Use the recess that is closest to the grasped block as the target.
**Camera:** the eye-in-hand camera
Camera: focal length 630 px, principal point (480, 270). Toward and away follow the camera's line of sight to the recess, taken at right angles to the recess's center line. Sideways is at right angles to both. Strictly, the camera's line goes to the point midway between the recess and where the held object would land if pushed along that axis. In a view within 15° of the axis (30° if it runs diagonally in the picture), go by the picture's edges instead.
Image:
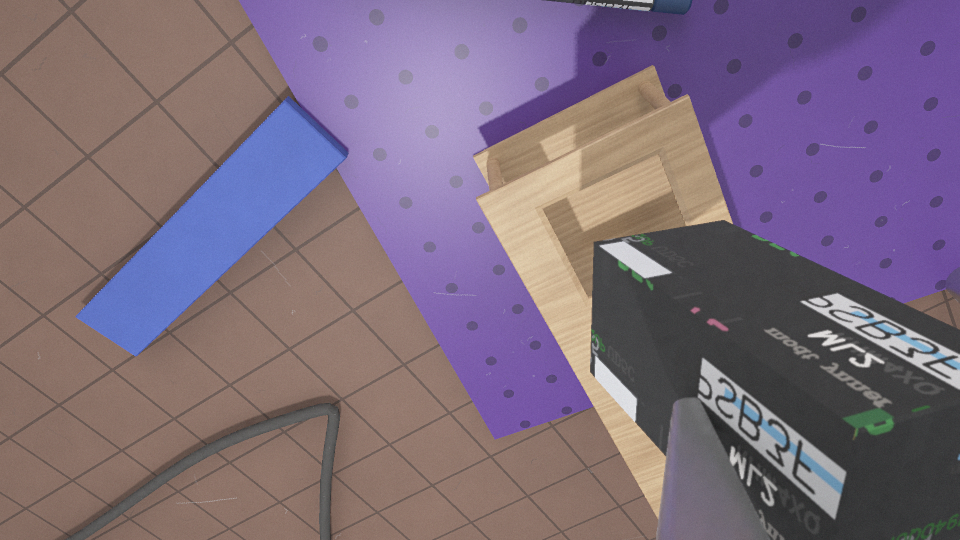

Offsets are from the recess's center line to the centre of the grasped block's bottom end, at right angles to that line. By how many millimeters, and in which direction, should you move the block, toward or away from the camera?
9 mm away from the camera
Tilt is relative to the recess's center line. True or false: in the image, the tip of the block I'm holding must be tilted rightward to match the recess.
True
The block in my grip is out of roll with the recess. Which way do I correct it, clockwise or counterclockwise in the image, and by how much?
Counterclockwise, by 25.9°.
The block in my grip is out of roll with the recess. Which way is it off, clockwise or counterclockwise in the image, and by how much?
Clockwise, by 25.9°.
